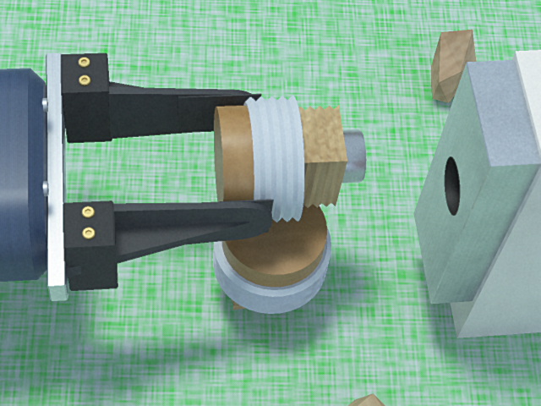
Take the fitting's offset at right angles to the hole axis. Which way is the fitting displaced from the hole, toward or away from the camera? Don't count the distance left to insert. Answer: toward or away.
away
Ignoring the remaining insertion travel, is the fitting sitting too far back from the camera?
Yes.
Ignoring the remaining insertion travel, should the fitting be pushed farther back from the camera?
No.
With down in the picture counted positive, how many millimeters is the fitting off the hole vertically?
-12.6 mm
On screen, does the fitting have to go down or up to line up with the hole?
Down
